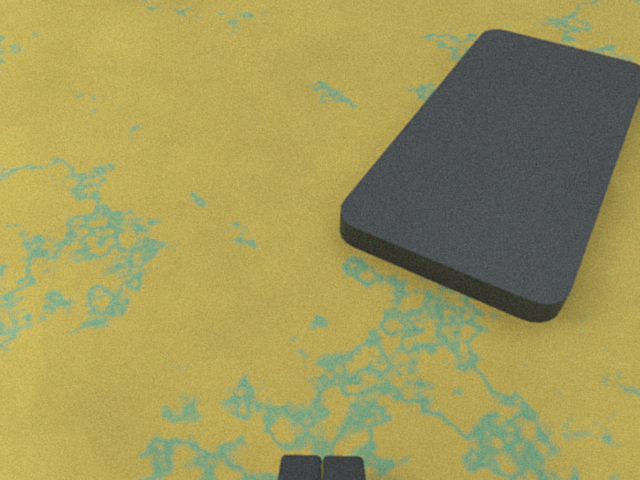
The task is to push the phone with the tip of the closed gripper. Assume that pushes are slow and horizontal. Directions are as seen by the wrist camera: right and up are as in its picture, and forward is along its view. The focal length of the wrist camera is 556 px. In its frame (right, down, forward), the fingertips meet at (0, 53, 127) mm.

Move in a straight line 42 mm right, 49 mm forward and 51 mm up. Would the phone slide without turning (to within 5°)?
Yes.

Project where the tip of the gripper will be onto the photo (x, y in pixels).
(453, 245)

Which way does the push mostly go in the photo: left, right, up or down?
up

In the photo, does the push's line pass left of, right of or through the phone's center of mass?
Through it

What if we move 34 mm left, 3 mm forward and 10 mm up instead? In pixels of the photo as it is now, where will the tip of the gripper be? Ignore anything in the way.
(177, 425)

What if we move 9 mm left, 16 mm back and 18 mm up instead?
(278, 415)
